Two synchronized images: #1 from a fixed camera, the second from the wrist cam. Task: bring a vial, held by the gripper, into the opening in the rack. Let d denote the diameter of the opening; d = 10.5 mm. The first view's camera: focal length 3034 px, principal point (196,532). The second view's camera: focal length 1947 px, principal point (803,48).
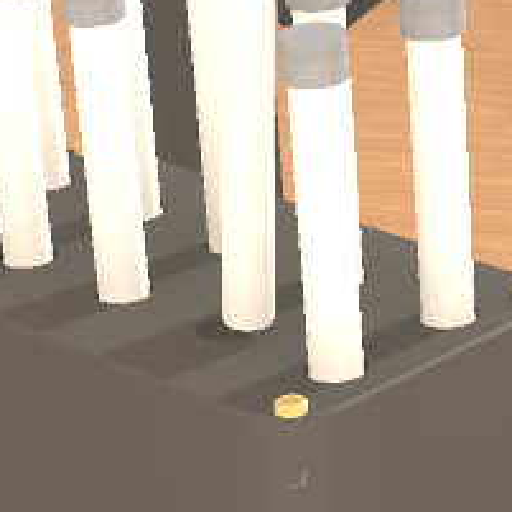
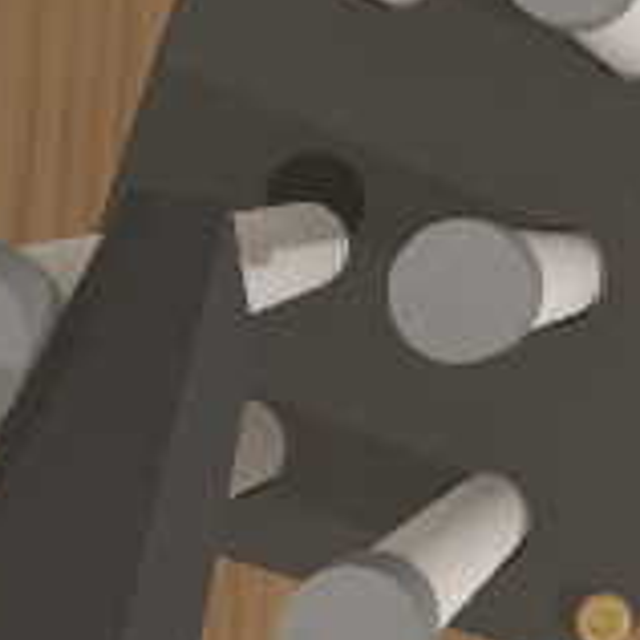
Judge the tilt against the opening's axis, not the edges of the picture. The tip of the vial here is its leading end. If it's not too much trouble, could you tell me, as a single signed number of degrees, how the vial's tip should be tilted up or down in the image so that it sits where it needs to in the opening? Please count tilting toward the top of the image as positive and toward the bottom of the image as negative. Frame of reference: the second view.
-3°
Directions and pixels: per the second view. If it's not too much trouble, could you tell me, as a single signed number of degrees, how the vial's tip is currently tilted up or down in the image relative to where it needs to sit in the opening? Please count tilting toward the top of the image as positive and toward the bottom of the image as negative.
+3°
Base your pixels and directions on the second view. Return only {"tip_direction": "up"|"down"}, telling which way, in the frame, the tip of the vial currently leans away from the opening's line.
{"tip_direction": "up"}
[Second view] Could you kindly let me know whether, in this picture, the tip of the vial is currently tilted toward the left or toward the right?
The tip is tilted toward the left.
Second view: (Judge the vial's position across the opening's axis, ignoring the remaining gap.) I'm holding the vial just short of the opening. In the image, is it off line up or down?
down
